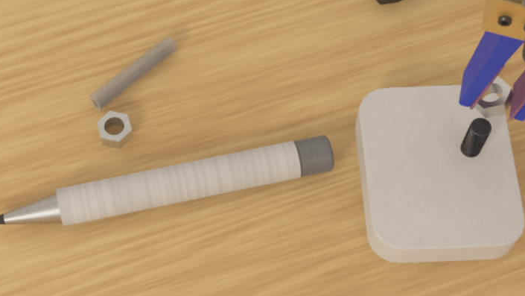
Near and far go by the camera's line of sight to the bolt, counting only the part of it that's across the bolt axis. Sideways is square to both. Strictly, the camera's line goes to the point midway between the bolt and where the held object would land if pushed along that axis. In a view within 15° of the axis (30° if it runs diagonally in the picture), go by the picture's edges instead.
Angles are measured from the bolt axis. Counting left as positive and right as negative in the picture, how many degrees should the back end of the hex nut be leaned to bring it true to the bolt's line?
-20°

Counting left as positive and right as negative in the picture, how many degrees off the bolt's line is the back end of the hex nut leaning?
20°

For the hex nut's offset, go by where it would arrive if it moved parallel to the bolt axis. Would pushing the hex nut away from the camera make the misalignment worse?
Yes

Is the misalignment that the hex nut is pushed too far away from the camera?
Yes

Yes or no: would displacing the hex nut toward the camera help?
Yes
